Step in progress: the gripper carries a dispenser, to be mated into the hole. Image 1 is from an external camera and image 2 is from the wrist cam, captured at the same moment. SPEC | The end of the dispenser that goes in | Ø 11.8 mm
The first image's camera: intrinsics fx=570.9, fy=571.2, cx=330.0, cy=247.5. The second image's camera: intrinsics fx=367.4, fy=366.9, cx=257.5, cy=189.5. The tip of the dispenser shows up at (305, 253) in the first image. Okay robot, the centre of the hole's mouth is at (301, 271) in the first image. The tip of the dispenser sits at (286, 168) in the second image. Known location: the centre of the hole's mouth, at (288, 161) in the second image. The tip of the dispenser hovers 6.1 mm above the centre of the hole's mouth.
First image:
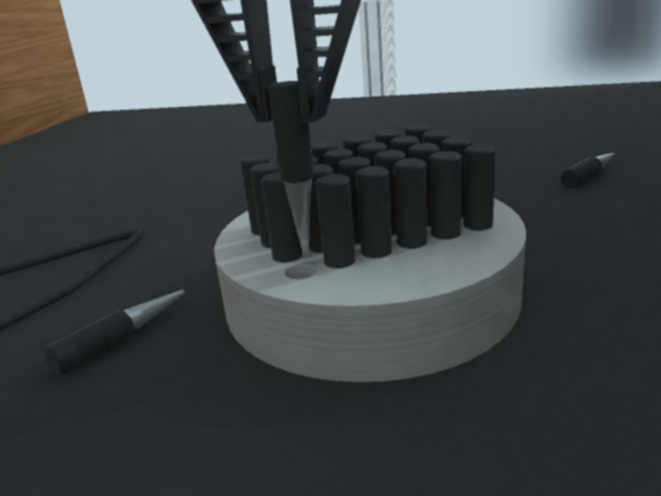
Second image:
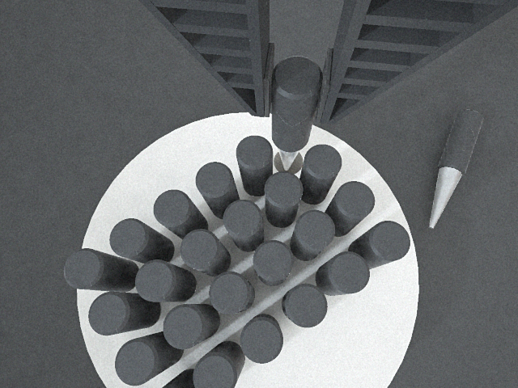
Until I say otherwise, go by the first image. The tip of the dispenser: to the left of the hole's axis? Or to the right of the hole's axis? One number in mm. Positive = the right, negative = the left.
3.1
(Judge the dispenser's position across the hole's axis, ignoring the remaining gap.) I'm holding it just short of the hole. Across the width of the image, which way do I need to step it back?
To the left.
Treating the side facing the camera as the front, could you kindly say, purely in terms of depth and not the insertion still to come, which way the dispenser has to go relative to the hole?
Toward the front
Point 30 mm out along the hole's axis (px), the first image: (293, 207)
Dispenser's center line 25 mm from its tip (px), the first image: (299, 200)
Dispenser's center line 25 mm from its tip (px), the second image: (289, 146)
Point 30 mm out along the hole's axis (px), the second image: (291, 134)
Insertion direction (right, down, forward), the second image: [0.03, 0.29, 0.96]
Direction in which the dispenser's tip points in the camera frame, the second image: [0.03, 0.29, 0.96]
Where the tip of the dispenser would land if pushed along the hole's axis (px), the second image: (285, 172)
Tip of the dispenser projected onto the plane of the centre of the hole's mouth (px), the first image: (307, 265)
